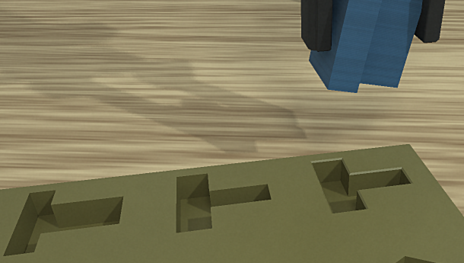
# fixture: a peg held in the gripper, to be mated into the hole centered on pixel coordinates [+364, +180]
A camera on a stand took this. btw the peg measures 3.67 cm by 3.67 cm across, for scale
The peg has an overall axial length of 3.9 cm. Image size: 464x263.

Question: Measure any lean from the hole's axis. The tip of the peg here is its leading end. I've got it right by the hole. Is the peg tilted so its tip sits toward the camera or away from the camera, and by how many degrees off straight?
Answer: Tip toward the camera, 6°

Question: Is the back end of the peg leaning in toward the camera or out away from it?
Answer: away

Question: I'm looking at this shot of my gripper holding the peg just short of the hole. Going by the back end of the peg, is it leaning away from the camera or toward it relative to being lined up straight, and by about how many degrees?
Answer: Away from the camera, 6°

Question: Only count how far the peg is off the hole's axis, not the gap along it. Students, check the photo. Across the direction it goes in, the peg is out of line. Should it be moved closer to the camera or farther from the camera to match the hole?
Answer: Closer

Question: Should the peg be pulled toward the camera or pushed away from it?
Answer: pulled

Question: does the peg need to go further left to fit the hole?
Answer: no

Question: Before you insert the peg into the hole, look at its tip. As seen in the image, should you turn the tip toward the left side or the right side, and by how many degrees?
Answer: The right side, 11 degrees

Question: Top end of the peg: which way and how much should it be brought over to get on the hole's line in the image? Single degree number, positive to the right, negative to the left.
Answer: -11°
